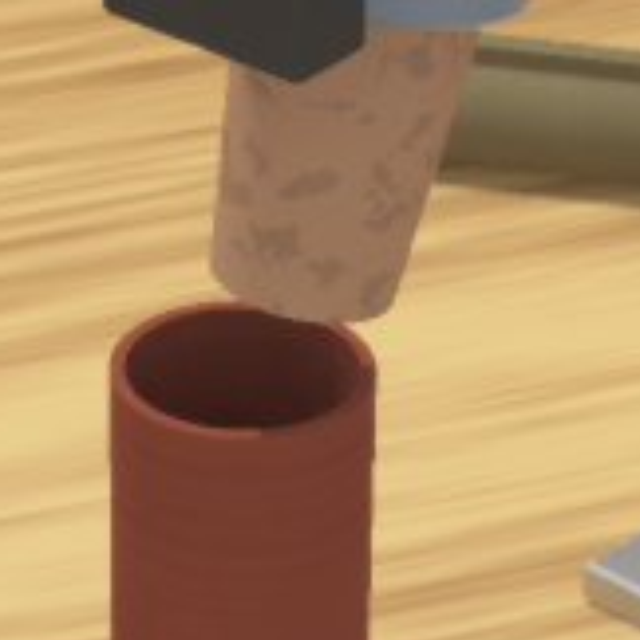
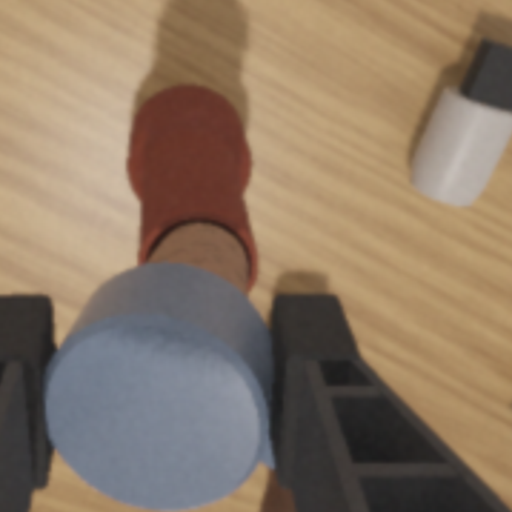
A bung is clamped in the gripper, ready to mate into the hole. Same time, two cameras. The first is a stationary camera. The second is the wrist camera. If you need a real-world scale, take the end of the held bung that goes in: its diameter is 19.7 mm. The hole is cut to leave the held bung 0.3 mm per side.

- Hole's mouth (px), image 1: (242, 367)
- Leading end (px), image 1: (302, 281)
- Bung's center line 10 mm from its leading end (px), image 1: (324, 172)
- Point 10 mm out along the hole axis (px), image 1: (244, 265)
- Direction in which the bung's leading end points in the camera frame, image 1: [-0.19, 0.82, 0.54]
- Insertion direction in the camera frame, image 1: [-0.02, 0.78, 0.63]
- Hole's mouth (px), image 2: (198, 267)
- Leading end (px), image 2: (201, 266)
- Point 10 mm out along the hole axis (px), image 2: (200, 295)
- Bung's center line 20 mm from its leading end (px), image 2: (183, 322)
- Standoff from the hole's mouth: 11 mm
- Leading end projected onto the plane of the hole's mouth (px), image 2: (198, 237)
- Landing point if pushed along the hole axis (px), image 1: (300, 392)
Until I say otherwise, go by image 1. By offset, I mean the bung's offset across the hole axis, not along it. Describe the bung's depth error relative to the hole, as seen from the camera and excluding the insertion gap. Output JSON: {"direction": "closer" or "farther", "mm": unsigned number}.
{"direction": "closer", "mm": 4}
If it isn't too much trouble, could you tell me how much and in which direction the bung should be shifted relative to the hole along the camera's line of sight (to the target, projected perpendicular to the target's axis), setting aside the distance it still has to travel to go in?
4 mm away from the camera
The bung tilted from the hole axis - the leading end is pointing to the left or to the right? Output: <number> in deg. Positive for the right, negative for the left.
-10
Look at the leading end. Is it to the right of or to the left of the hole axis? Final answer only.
Right
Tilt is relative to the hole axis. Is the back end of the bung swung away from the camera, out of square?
Yes
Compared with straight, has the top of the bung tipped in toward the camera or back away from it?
It has tipped 6 degrees back away from the camera.
